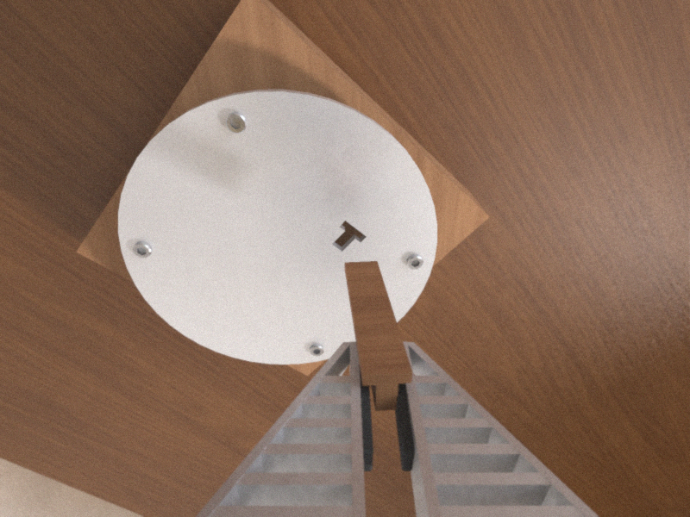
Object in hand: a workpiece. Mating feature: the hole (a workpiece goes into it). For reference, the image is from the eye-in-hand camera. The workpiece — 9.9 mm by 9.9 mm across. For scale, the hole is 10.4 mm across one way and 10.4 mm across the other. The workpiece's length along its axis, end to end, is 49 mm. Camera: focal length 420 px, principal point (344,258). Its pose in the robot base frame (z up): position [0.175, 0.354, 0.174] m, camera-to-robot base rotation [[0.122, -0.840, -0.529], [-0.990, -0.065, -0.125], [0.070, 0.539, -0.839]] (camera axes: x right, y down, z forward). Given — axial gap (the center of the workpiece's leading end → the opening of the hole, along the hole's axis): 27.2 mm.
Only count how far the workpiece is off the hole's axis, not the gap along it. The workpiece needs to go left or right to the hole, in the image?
Left
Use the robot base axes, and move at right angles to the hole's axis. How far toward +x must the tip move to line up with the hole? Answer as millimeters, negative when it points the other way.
-2.6
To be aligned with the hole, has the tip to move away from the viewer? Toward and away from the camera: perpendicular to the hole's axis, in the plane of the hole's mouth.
Yes
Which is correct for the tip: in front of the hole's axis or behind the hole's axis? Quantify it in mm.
1.9 mm in front
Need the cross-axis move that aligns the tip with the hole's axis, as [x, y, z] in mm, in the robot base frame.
[-2.6, 2.1, 0.0]
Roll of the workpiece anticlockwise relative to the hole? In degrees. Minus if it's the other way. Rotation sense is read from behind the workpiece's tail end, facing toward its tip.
42
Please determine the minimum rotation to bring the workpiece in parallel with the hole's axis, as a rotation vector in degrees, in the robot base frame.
[0, -6, 0]
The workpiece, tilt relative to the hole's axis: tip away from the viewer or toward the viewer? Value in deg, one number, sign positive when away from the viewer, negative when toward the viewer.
6
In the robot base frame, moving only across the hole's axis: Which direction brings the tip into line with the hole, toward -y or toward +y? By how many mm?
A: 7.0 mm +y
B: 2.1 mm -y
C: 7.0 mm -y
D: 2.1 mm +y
D
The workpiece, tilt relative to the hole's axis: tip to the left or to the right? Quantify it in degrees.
1 deg left
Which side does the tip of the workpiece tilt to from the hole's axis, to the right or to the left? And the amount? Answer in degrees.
1 deg left
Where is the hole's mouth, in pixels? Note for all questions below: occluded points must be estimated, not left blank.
(346,238)
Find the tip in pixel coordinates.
(360,276)
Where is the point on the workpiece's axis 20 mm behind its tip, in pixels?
(369,312)
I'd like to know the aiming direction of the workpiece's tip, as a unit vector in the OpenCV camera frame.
[-0.07, -0.44, 0.89]
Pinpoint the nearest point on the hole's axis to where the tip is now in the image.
(352,282)
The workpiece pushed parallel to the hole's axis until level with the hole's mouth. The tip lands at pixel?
(353,232)
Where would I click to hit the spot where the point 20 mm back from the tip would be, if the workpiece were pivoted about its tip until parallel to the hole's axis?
(368,319)
